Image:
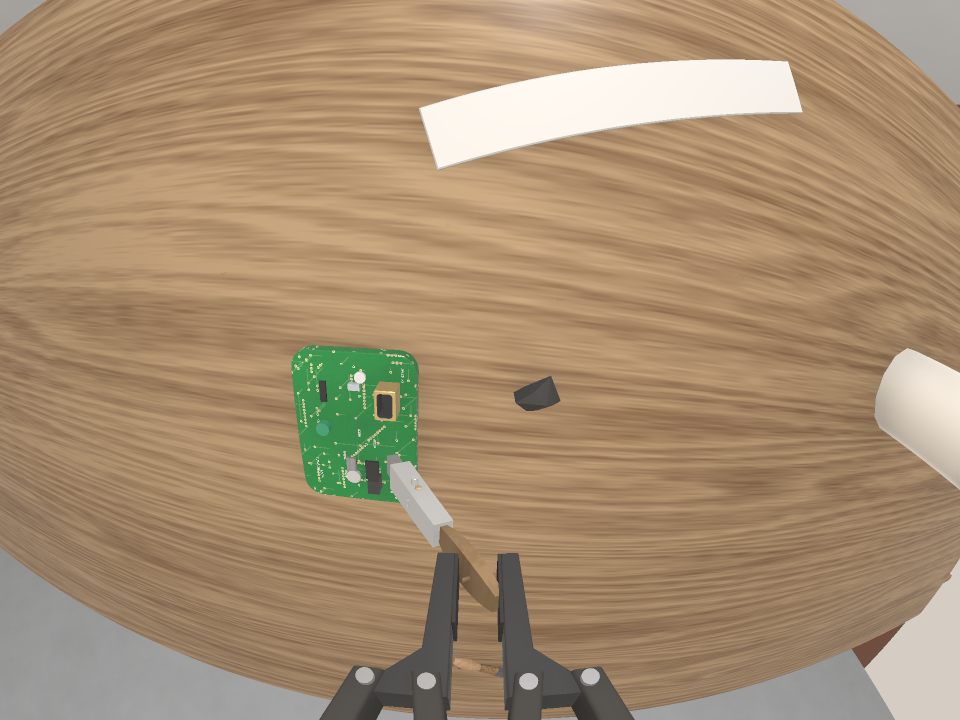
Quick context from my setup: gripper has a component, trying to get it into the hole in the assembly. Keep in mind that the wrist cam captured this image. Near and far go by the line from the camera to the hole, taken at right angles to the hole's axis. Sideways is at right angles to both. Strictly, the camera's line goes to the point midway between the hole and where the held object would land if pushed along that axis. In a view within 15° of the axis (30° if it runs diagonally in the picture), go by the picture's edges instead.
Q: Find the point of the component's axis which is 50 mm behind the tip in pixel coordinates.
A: [443, 534]
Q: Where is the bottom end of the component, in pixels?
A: [392, 463]
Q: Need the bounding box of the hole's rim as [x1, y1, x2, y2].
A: [376, 394, 392, 418]
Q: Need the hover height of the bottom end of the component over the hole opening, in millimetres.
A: 3.6 mm
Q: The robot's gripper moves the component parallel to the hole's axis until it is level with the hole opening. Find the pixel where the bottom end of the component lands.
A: [393, 459]
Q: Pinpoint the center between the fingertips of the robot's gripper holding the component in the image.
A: [478, 565]
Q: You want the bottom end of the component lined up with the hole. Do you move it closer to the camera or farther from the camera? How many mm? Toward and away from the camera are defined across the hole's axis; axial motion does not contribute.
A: closer, 22.6 mm
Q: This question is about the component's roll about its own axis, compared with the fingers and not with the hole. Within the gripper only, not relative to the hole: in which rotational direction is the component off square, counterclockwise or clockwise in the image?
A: Clockwise
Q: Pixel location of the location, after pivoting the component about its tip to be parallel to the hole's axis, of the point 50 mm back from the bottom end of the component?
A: [366, 542]
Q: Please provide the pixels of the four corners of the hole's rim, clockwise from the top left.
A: [376, 394], [391, 395], [392, 418], [377, 417]
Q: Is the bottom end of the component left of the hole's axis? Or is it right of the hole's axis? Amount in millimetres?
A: right, 11.9 mm
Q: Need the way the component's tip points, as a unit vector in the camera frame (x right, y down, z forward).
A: [-0.51, -0.32, 0.80]
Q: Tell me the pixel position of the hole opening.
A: [384, 406]
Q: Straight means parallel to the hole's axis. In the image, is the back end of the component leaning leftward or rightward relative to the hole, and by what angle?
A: Rightward, 28°
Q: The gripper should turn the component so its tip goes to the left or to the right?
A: So the tip goes to the right.
